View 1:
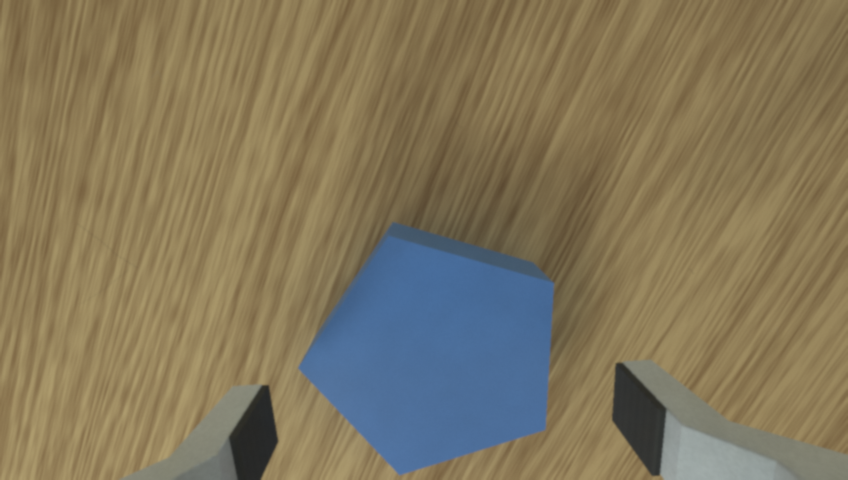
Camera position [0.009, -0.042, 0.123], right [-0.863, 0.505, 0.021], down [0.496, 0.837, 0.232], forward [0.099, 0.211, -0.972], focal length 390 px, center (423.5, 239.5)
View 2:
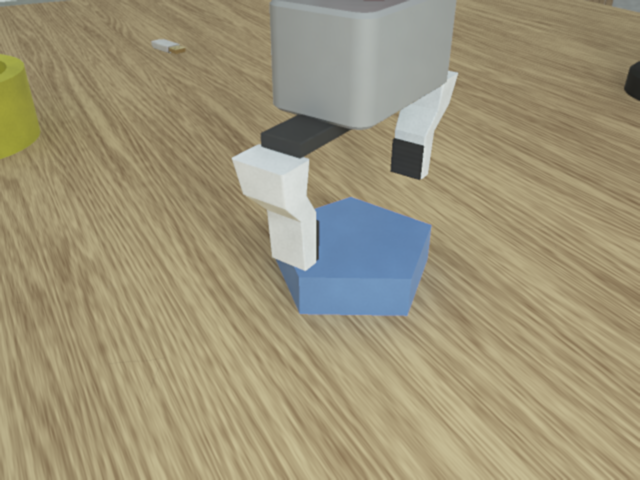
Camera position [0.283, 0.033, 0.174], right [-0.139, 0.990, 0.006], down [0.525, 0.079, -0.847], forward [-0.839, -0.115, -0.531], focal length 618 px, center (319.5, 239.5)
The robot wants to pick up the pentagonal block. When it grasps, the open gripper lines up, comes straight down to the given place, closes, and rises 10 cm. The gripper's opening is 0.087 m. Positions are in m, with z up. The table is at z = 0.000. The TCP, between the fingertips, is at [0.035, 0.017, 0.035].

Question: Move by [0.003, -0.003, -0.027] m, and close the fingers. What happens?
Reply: It's held firmly, and lifts cleanly.

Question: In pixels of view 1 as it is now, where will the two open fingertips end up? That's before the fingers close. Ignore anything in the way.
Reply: [290, 354] and [560, 337]

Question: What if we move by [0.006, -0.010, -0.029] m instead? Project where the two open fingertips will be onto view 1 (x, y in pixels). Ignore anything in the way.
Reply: [272, 340] and [540, 323]

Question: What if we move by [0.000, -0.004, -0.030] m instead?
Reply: [299, 342] and [562, 326]
